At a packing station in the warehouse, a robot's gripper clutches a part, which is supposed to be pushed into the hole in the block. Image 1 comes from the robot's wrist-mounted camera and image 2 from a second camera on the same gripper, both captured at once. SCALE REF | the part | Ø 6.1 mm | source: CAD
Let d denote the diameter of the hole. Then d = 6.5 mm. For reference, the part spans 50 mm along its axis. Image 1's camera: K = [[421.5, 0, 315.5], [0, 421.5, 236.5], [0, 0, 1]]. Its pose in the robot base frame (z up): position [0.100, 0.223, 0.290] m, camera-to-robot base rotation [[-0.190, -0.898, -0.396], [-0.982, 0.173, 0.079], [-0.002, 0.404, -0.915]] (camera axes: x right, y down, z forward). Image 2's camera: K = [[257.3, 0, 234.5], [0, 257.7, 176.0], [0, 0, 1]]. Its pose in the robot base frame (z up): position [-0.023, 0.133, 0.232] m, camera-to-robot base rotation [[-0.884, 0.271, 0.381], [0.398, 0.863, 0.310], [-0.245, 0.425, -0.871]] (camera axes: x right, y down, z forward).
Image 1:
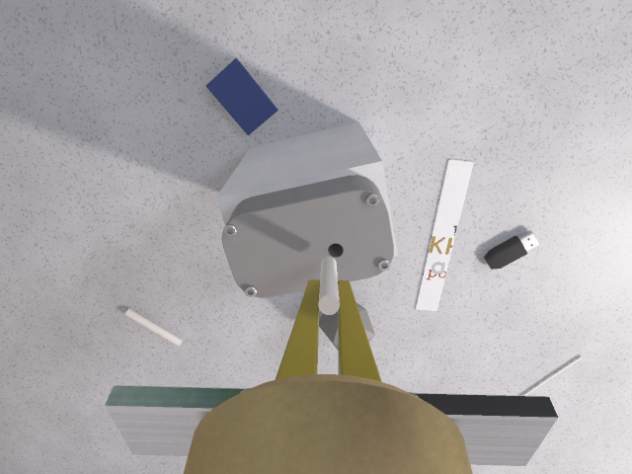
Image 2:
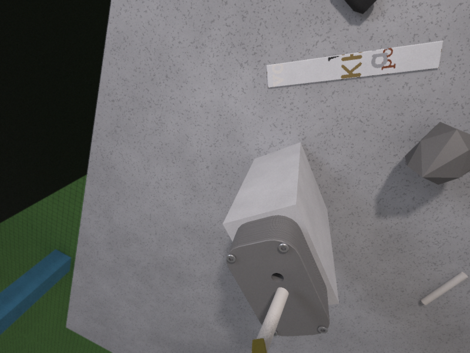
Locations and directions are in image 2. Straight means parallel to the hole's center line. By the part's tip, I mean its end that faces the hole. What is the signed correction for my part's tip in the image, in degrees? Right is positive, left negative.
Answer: -13°
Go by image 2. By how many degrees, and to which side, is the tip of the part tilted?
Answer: 13° to the right
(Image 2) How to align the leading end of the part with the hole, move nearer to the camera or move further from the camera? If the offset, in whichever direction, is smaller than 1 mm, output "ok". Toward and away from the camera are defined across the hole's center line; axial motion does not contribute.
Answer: nearer
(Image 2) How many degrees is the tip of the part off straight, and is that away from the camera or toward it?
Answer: 5°, toward the camera
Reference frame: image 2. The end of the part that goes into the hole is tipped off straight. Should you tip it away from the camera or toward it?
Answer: away
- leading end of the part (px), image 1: (328, 263)
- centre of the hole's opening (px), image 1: (335, 250)
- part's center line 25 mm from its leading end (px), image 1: (328, 280)
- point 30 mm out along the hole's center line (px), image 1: (339, 287)
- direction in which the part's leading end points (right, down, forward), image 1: [0.03, -0.18, 0.98]
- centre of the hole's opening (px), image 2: (277, 277)
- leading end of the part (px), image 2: (282, 291)
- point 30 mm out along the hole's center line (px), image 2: (270, 331)
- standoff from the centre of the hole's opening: 6 mm
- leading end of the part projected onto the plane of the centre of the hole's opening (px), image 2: (283, 282)
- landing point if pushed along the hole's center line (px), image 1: (328, 256)
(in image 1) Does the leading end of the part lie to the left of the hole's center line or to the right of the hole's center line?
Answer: left
